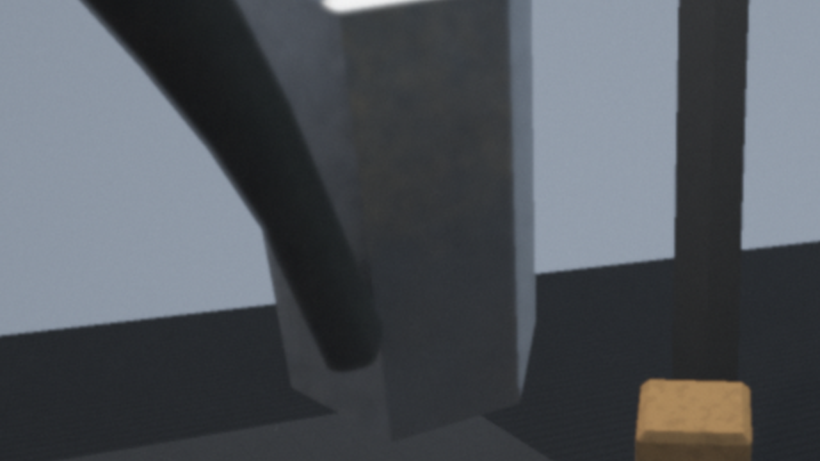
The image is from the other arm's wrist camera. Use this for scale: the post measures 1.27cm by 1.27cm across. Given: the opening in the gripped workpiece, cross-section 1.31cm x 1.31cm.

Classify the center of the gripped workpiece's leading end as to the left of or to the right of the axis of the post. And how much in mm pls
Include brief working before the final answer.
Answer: Leading end at (418, 354), post at (694, 405)
Gap along the axis ≈ 5.1 mm
Pushed straight on, it lands at (422, 392)
Its miss has a component of 271.8 px left
Scale that way ≈ 8.78 px/mm
Offset = 271.8 / 8.78 = 31.0 mm
Final answer: left, 31.0 mm

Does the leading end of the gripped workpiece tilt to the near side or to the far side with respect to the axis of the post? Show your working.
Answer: If it were straight, the gripped workpiece would be seen about 61° from end-on
It's seen about 49° from end-on
Its tail end leans 61 - 49 = 12° to the near side, so its leading end points to the far side
Final answer: far side

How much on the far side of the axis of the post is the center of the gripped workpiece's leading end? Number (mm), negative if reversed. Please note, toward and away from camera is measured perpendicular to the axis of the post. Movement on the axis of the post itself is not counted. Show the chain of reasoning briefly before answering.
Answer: Leading end at (418, 354), post at (694, 405)
Gap along the axis ≈ 5.1 mm
Pushed straight on, it lands at (422, 392)
Its miss has a component of 23.9 px to the far side
Scale that way ≈ 4.59 px/mm
Offset = 23.9 / 4.59 = 5.2 mm
Final answer: 5.2

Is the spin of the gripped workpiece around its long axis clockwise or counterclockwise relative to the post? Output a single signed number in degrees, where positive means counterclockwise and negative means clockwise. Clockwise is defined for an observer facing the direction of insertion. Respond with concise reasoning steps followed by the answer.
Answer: Across its leading end, its midline runs from (309, 346) to (527, 362)
Matched to the post, that would run from (309, 346) to (527, 362)
So it's rolled about 0°
Final answer: 0

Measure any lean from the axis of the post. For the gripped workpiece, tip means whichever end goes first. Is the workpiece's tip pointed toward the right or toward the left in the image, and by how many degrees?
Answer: Toward the left, 2°

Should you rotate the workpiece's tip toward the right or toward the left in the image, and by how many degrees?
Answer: Toward the right, 2°

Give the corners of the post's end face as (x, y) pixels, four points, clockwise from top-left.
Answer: (649, 379), (741, 382), (743, 433), (645, 430)

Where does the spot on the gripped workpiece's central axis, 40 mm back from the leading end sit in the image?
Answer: (387, 25)

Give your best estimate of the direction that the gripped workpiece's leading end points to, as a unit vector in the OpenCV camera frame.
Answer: [-0.06, 0.76, 0.65]
